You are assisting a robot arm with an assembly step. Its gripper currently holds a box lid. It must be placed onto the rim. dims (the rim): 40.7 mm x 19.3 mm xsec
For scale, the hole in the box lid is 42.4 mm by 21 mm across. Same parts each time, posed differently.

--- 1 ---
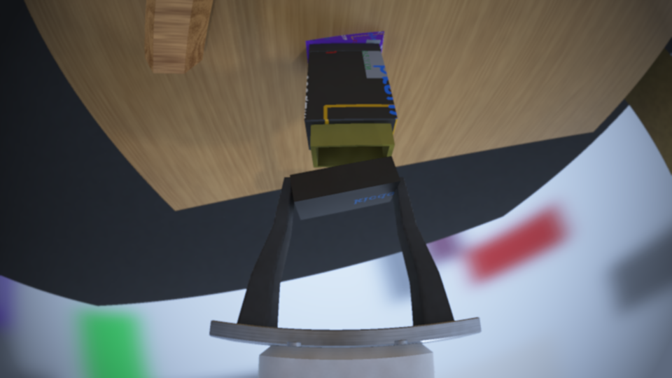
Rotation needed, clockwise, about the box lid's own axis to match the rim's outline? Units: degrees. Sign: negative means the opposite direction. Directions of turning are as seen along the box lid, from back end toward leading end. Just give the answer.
-1
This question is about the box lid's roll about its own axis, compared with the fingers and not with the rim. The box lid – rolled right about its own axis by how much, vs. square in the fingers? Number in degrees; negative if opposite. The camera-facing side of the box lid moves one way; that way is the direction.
1
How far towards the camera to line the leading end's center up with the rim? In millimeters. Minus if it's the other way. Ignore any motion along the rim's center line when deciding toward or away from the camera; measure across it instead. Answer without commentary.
-5.4
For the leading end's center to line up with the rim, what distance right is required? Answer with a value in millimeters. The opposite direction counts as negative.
5.9
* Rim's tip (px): (352, 156)
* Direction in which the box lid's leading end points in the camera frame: [-0.21, -0.89, 0.40]

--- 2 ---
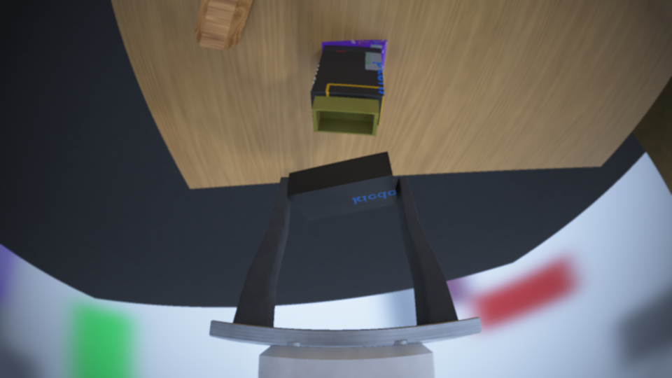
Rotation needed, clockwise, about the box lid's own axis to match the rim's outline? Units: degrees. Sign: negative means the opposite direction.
17
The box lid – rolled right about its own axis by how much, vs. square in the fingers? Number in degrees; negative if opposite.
-17
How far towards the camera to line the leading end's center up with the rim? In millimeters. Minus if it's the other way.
-12.8
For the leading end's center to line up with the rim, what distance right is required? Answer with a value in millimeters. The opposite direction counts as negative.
-2.4
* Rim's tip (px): (344, 122)
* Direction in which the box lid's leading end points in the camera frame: [-0.03, -0.83, 0.56]

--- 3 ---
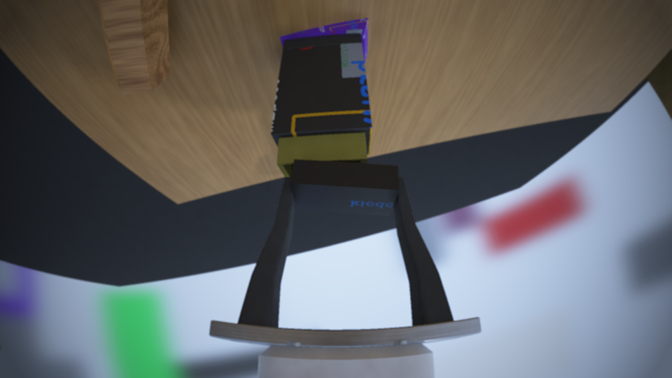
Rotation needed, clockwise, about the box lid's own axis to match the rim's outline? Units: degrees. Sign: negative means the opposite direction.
-4
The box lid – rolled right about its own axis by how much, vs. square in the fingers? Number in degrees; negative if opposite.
0
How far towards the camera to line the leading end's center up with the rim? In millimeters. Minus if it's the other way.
-1.4
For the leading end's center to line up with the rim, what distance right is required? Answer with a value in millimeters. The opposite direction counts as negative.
-10.0
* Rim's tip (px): (323, 170)
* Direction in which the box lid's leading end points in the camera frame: [0.08, -0.85, 0.53]

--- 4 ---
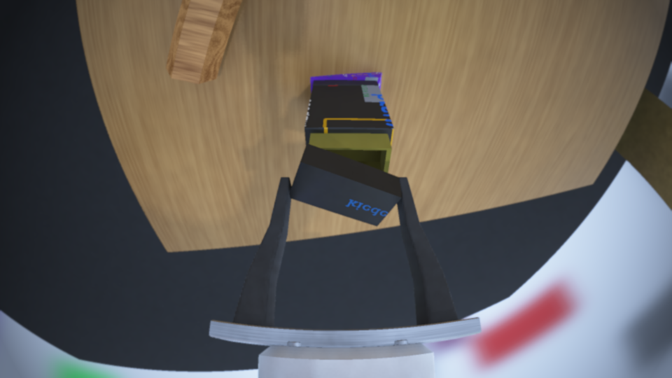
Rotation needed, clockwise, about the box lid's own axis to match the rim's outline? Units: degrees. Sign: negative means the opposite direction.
-20
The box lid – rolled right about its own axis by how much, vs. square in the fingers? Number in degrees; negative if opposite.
20
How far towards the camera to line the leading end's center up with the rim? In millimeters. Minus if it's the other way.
-1.7
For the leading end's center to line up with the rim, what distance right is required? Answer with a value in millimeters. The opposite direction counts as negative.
2.3
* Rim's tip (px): (349, 163)
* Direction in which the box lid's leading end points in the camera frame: [0.12, -0.72, 0.69]

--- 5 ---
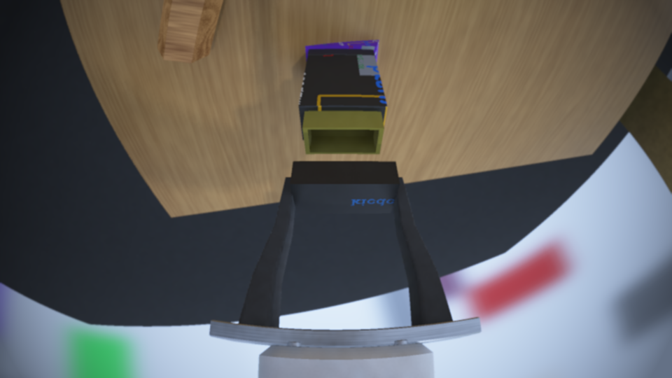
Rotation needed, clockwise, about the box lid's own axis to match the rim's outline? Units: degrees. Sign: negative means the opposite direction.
0
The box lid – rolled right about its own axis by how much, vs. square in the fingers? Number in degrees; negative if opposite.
0
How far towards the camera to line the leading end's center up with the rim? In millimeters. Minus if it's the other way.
0.0
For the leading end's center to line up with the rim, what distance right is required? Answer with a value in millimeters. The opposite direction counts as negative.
0.0
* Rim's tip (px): (343, 141)
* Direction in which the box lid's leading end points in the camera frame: [0.00, -0.81, 0.58]
